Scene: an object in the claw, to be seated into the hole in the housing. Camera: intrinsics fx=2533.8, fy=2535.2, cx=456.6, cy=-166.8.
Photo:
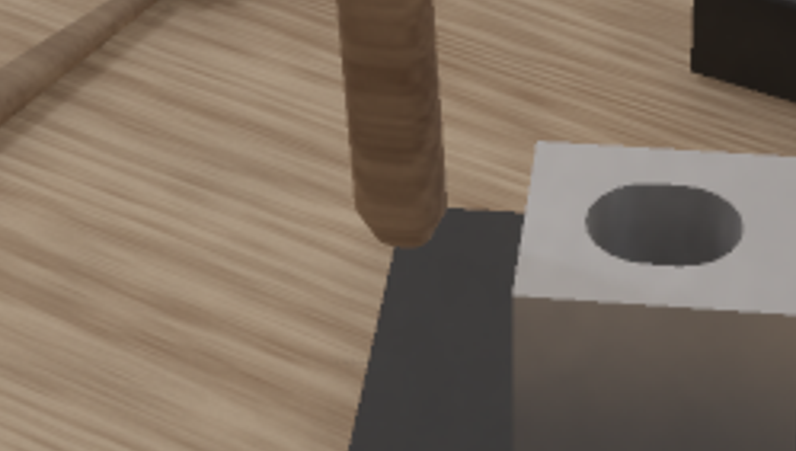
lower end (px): (403, 234)
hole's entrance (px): (664, 224)
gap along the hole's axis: 0.9 mm
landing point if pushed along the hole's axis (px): (403, 241)
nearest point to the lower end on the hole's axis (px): (664, 217)

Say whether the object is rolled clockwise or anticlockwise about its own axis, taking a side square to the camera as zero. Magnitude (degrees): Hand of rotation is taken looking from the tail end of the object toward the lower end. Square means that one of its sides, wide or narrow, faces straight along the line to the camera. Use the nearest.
clockwise, 20°

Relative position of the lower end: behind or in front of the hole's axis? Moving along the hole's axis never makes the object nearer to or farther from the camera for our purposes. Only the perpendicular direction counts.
in front

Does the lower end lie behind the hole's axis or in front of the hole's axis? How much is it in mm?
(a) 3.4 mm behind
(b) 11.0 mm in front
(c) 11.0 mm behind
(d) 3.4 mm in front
d

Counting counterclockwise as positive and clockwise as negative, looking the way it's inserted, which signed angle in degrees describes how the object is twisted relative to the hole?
-9°

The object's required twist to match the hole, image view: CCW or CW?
CCW

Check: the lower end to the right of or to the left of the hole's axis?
left

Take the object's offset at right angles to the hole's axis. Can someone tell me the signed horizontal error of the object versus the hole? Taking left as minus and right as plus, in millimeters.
-28.5 mm

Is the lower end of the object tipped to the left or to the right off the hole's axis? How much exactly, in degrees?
right, 2°
